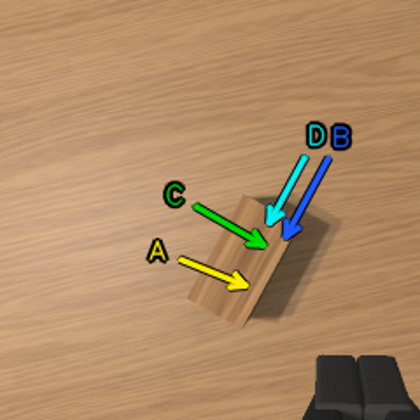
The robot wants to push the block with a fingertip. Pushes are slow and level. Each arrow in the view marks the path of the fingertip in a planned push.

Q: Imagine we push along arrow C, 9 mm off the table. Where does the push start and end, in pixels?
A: From (195, 206) to (263, 245)

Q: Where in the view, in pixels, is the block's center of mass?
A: (246, 259)

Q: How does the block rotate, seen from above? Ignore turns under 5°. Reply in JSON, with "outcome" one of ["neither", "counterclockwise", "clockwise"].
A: {"outcome": "clockwise"}
